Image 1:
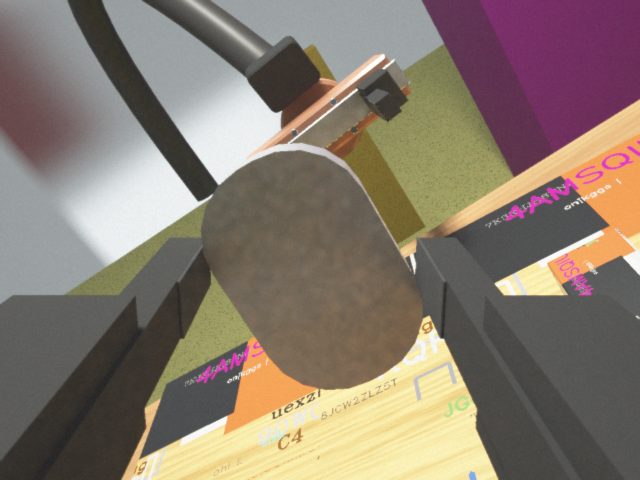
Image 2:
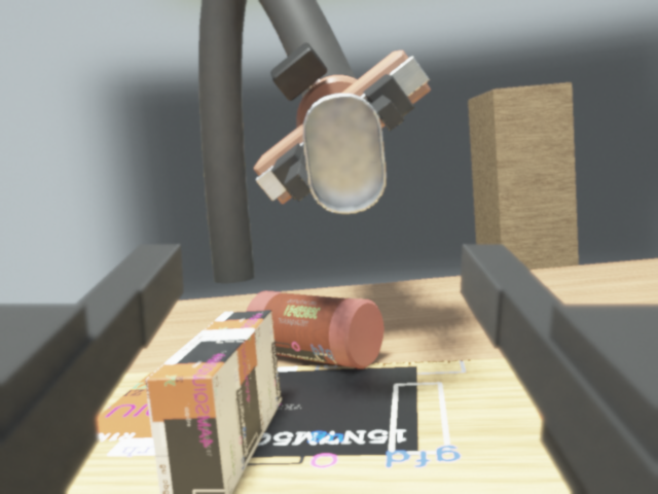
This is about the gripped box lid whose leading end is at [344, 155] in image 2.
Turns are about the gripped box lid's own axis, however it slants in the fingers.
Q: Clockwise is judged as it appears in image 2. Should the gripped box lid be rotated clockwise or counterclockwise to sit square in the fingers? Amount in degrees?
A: Counterclockwise, 31°

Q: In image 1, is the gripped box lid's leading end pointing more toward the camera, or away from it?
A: Away

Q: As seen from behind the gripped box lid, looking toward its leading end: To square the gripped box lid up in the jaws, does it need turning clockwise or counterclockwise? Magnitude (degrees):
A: Clockwise, 31°

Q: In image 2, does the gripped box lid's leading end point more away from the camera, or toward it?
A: Toward
